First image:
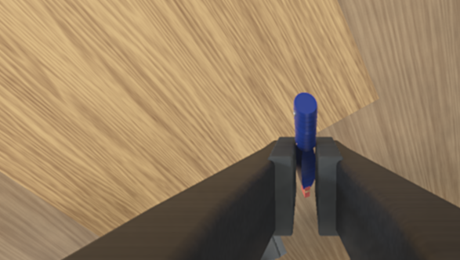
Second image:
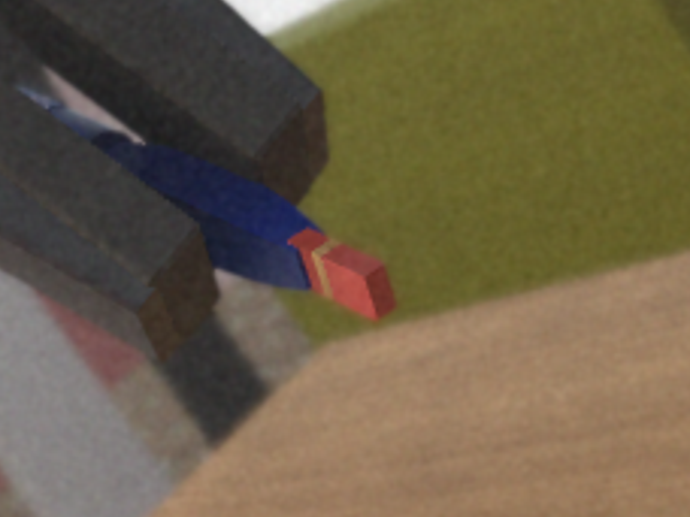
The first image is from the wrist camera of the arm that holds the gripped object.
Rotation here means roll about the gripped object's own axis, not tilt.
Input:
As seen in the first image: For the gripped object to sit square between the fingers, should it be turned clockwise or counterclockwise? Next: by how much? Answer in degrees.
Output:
Clockwise, 21 deg
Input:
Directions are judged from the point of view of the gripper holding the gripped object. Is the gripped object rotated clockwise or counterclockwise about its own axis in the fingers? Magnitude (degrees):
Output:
Counterclockwise, 21 deg
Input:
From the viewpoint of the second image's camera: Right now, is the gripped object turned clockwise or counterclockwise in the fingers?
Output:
Clockwise
